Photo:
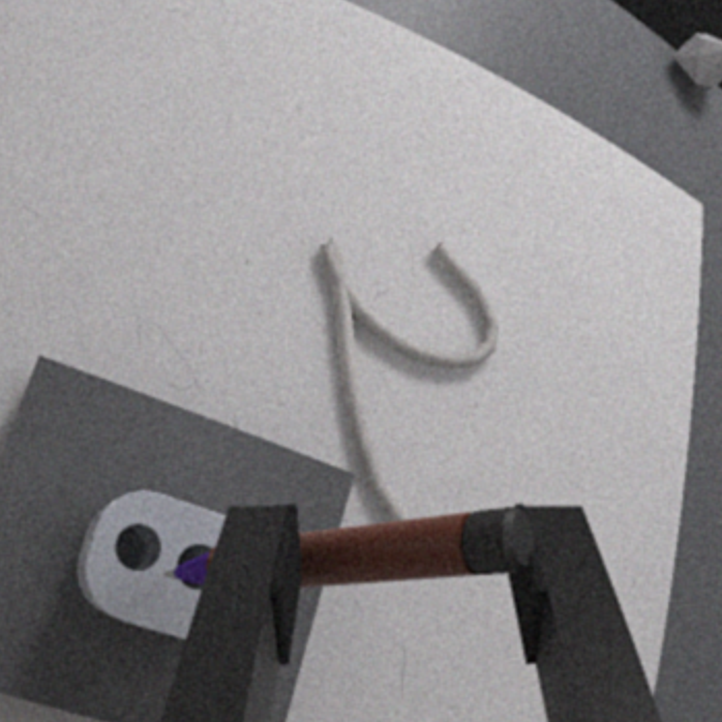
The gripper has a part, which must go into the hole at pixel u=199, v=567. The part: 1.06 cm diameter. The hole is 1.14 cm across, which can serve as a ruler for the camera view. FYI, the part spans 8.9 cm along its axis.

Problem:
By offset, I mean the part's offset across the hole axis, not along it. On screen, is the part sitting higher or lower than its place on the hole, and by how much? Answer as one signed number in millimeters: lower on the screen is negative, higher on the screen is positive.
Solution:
-1.6 mm
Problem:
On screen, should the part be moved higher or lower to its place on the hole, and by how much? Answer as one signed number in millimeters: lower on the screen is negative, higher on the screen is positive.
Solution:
+1.6 mm
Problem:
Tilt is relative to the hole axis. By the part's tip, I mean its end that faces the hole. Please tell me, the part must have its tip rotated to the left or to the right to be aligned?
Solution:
To the right.
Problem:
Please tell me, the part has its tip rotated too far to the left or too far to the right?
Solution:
Too far to the left.
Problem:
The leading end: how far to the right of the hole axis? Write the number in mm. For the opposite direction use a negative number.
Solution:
-10.1
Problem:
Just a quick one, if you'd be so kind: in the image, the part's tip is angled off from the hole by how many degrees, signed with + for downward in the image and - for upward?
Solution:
+4°
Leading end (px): x=165, y=574
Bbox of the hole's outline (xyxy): [176, 543, 221, 590]
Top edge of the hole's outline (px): x=199, y=543
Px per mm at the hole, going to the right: 4.0
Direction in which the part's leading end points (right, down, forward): [-0.82, 0.08, 0.57]
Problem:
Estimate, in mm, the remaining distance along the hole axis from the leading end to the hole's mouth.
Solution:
Unclear from nearly end-on: probably 4 to 24 mm. A side view would settle it.
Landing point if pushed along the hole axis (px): x=158, y=573
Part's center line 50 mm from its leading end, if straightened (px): x=220, y=577
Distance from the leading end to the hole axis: 10.3 mm
